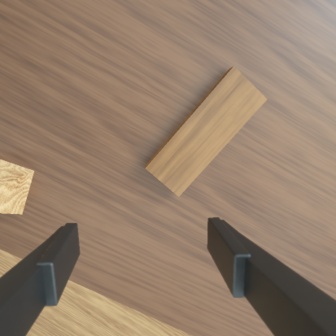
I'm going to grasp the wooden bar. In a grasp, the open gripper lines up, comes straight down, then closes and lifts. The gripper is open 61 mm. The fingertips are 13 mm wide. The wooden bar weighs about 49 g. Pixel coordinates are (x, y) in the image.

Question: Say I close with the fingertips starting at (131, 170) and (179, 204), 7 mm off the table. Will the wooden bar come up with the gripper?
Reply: No.
